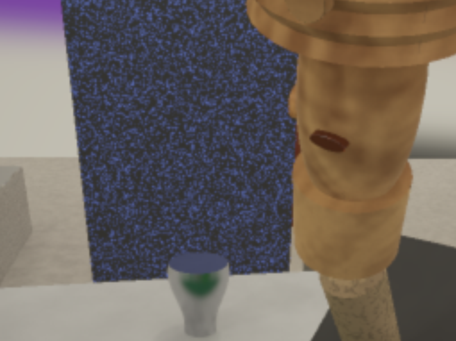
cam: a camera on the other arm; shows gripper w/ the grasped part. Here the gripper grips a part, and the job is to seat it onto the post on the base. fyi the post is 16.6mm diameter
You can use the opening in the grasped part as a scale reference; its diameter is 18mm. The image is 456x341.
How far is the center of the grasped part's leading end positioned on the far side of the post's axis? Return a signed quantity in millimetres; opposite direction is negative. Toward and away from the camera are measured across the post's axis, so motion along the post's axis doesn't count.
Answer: -4.5
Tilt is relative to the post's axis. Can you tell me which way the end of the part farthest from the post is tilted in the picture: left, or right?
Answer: Right
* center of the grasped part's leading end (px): (346,240)
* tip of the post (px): (350,265)
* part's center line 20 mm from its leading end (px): (352,168)
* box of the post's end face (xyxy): [325, 245, 375, 286]
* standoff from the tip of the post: 14.1 mm
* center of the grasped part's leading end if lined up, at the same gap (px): (339,226)
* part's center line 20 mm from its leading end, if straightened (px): (327,171)
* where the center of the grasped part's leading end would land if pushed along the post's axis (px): (356,278)
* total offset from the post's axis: 4.6 mm
